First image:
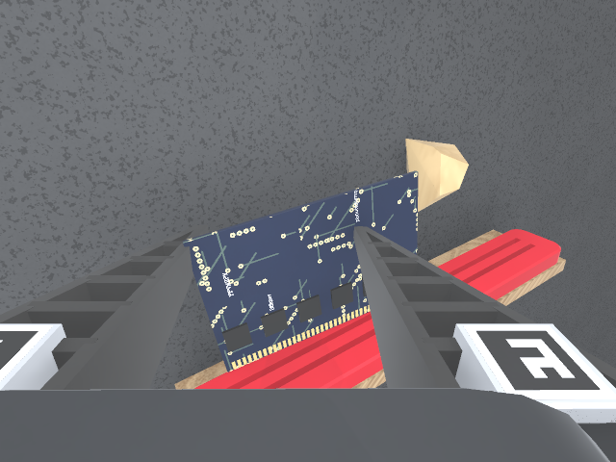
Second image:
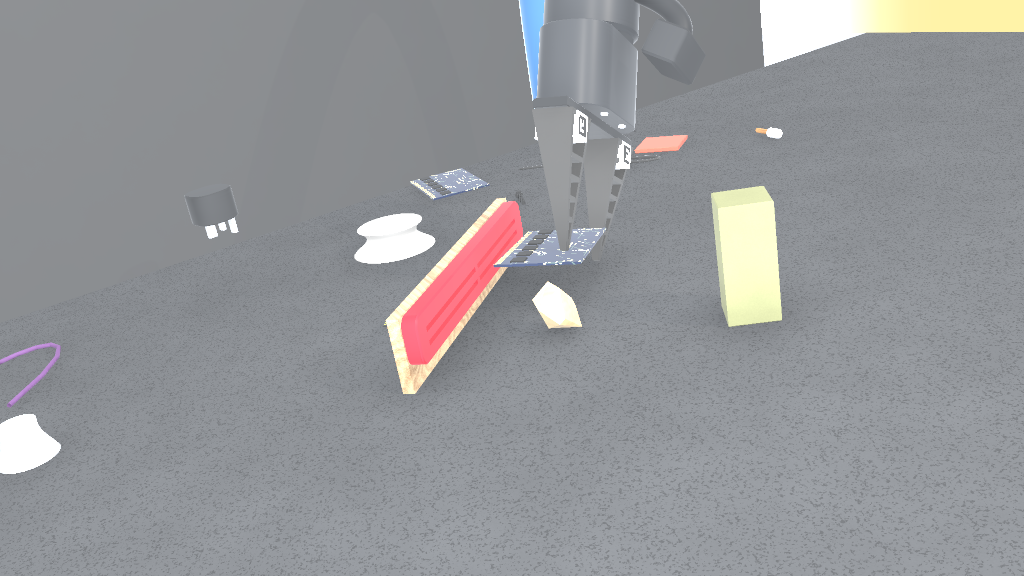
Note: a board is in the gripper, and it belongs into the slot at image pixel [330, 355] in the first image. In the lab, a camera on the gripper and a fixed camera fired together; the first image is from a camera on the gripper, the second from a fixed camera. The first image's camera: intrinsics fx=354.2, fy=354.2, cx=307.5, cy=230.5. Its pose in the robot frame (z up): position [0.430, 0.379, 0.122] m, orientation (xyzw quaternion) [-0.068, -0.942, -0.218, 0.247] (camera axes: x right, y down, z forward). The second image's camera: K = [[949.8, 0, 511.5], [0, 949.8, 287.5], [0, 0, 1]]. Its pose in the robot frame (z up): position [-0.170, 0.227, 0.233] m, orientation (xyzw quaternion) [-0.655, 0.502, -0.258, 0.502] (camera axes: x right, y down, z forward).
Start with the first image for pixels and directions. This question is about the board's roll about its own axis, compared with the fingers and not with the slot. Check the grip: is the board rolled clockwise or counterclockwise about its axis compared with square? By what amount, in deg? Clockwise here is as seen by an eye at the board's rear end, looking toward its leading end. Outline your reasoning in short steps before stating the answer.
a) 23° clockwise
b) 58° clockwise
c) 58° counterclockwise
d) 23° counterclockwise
Across its leading end, its midline runs from (232, 369) to (411, 292)
Square in the fingers, that would run from (231, 338) to (430, 316)
So it's rolled about 23° counterclockwise
Answer: d

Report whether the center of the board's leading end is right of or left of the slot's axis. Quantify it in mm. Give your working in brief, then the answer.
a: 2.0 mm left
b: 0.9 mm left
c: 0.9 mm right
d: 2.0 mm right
Leading end at (329, 327), slot at (330, 355)
Gap along the axis ≈ 10.5 mm
Pushed straight in, it lands at (331, 346)
Its miss has a component of 2.2 px right
Scale that way ≈ 2.42 px/mm
Offset = 2.2 / 2.42 = 0.9 mm
Answer: c

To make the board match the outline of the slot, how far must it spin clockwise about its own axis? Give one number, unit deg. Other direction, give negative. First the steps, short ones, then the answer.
Across its leading end, its midline runs from (232, 369) to (411, 292)
Matched to the slot, that would run from (235, 376) to (405, 288)
So it's rolled about 6° clockwise
Answer: -6

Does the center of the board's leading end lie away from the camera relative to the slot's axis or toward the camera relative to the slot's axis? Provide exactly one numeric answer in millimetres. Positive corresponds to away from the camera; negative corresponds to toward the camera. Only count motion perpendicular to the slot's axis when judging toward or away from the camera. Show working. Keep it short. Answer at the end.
The first image: leading end at (329, 327), slot at (330, 355)
The second image: leading end at (511, 248), slot at (497, 241)
Let g be the gap along the axis, d the offset away from the first image's camera, and s the offset to the right in the first image
s ≈ 0.9 mm
In the first image it looks 10.7 mm out along the axis: 0.66 g + 0.75 d = 10.7
In the second image it looks 9.4 mm out along the axis: 0.94 g - 0.05 d - 0.32 s = 9.4
Solving: g = 10.6 mm, d = 5.0 mm
Answer: +5.0
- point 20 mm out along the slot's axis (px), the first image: (326, 319)
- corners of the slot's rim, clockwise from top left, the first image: (230, 406), (406, 311), (411, 314), (232, 413)
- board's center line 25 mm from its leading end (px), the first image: (322, 277)
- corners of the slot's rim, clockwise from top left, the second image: (514, 218), (514, 222), (478, 268), (477, 263)
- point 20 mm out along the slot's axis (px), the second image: (525, 239)
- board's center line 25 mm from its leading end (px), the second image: (548, 246)
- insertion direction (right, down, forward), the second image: [-0.95, 0.05, 0.32]
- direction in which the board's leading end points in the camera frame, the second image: [-0.96, 0.03, 0.29]
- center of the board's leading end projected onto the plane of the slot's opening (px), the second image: (496, 249)

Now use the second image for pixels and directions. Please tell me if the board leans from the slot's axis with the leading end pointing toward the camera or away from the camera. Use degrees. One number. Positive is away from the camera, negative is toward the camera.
-1

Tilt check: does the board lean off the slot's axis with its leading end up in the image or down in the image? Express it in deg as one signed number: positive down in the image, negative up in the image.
-1
